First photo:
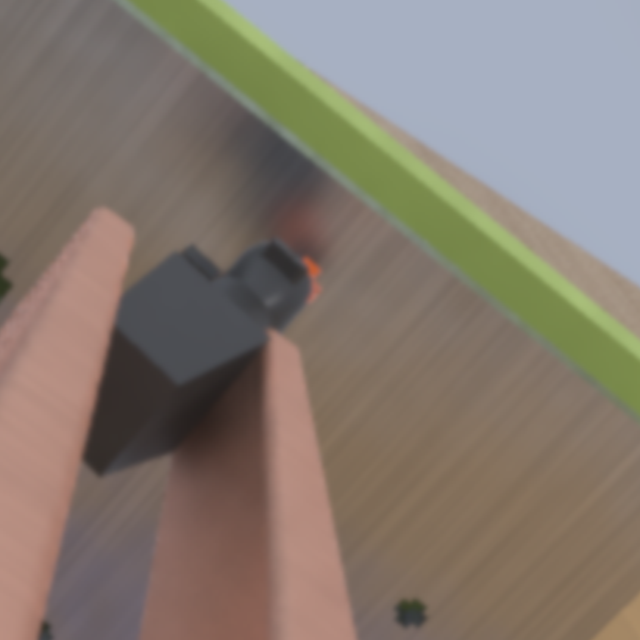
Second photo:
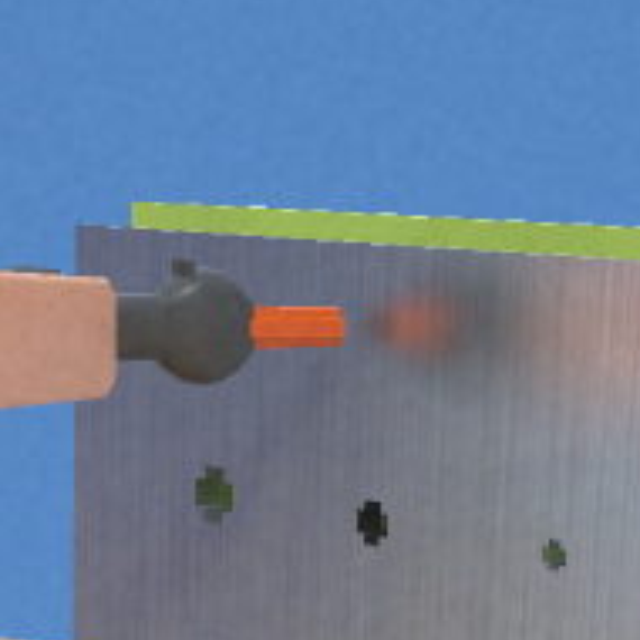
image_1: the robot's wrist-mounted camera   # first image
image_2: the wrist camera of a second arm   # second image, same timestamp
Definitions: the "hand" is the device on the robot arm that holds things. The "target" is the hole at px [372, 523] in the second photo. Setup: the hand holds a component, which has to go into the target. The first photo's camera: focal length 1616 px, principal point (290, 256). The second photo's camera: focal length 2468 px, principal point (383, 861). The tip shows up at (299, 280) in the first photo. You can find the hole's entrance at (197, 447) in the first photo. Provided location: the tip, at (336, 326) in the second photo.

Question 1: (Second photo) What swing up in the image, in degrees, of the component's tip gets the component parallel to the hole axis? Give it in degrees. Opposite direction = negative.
+0.9
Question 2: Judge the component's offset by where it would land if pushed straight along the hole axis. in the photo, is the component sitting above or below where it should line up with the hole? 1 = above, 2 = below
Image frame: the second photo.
1
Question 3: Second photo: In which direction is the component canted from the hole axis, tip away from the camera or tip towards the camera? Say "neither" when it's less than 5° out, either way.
towards
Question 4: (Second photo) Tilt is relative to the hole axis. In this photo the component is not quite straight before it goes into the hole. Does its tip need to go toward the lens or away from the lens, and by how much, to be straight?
Away from the lens, 13.0°
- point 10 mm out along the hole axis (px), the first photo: (181, 491)
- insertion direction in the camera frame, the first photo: [0.09, -0.28, 0.96]
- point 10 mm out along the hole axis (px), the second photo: (302, 529)
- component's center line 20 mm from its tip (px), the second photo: (164, 327)
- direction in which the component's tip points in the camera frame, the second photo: [0.86, -0.11, 0.49]
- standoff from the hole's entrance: 3 mm
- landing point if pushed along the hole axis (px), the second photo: (357, 326)
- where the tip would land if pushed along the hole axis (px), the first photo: (302, 270)
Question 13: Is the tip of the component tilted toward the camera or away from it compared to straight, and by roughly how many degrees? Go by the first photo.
Away from the camera, 4.0°
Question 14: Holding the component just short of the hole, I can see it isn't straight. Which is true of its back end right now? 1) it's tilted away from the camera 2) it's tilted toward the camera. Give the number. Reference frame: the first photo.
2
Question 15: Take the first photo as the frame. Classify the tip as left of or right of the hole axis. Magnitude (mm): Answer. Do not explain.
right, 4 mm
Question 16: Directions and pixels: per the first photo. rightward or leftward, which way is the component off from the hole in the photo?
rightward
